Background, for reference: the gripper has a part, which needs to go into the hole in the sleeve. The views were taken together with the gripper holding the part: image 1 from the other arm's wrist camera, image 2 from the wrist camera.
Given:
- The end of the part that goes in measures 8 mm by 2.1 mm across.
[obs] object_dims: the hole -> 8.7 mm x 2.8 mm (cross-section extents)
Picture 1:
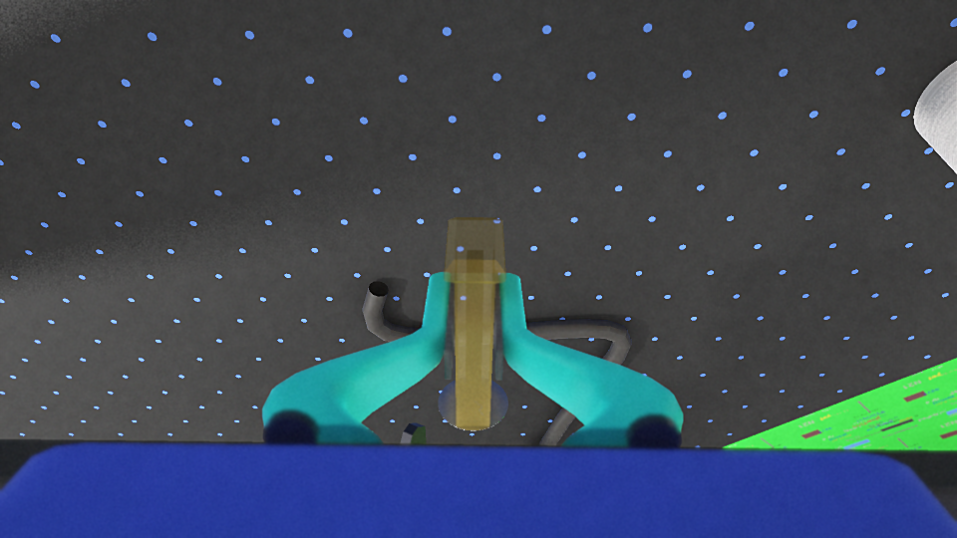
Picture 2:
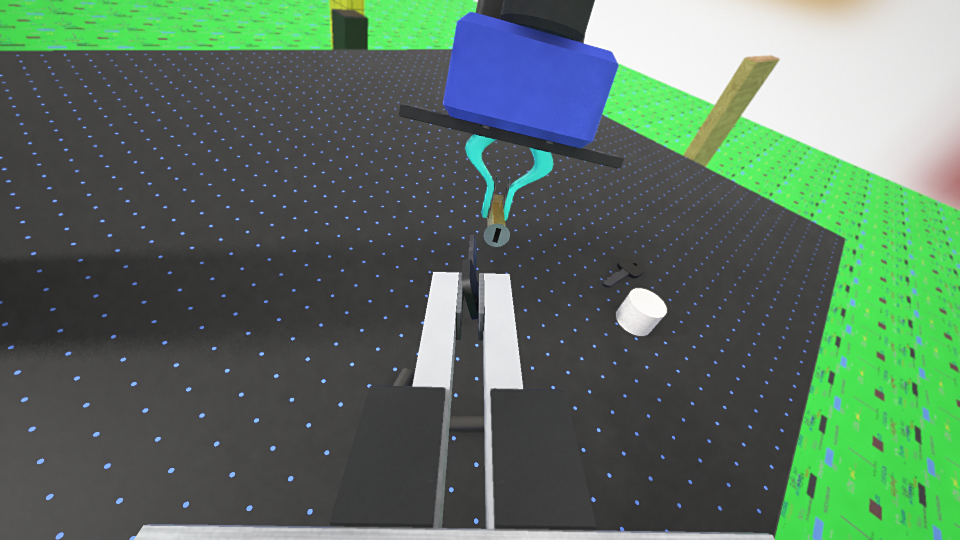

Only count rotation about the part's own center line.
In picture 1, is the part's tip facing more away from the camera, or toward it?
toward

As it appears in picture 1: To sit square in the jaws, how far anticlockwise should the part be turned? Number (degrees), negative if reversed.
14

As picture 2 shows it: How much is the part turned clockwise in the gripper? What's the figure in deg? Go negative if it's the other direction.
-14

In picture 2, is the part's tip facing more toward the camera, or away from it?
away

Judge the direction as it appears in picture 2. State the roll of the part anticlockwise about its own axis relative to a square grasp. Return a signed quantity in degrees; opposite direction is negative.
14
